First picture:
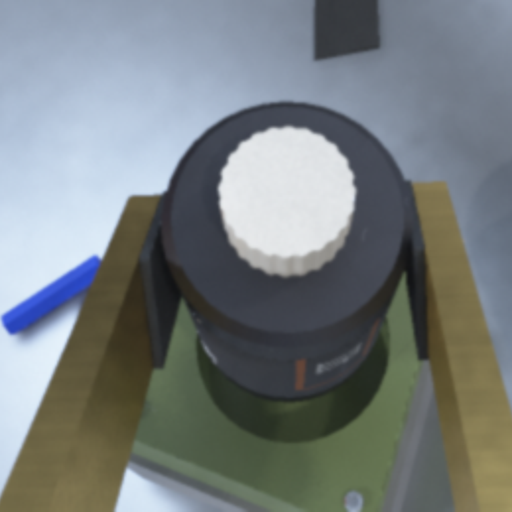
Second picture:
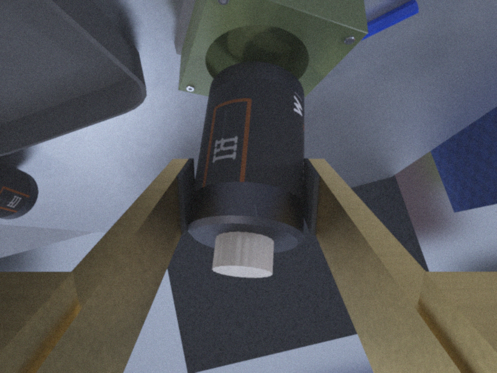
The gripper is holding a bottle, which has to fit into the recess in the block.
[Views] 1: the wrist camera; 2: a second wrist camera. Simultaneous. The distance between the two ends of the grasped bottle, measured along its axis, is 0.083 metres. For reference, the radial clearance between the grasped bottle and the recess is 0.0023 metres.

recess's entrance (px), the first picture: (292, 338)
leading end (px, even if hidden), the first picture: (287, 305)
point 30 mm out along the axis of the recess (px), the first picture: (282, 296)
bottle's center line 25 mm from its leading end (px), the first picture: (287, 279)
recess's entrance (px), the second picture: (256, 64)
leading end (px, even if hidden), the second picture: (256, 94)
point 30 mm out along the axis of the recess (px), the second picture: (257, 120)
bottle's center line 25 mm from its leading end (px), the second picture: (253, 138)
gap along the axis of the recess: 13.9 mm
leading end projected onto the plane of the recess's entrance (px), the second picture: (256, 69)
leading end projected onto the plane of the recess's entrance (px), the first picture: (291, 324)

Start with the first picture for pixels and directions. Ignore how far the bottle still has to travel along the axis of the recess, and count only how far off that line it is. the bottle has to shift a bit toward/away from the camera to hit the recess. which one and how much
toward, 3.6 mm

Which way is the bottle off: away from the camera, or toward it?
away

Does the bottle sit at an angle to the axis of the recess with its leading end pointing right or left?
left

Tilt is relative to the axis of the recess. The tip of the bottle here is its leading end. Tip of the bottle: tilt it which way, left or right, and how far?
3° to the right

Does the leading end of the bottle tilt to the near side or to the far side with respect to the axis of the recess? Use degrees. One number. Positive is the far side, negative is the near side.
8

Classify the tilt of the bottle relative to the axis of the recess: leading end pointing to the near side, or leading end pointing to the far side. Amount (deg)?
far side, 8 degrees
